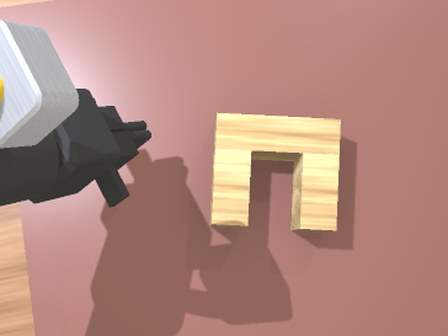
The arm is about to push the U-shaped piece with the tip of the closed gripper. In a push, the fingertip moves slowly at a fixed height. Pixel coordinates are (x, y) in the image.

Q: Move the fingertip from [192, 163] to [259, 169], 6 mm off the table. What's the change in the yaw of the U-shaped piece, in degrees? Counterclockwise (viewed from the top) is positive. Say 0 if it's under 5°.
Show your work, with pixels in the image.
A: In the image, it goes mostly right.
The center of mass is at [273, 168].
The push's line passes through the center of mass.
Pushing right, through the center of mass, slides it with almost no turn.
Answer: 0
